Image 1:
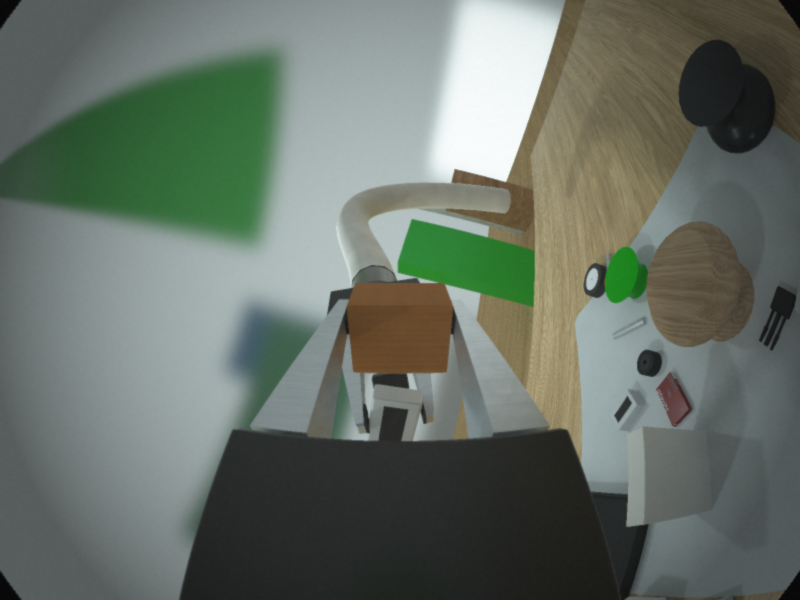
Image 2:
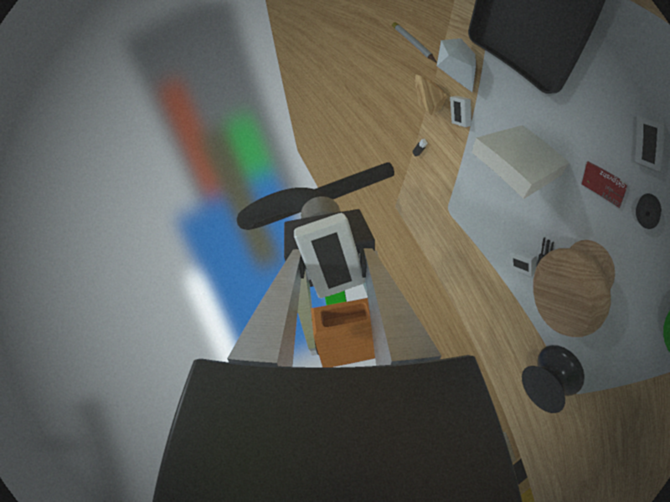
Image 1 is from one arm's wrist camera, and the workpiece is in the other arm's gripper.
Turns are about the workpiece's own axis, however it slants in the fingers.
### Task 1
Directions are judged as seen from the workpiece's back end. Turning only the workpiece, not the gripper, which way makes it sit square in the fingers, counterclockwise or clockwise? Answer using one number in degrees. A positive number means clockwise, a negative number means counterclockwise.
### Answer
9

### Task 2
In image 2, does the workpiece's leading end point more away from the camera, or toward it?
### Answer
away
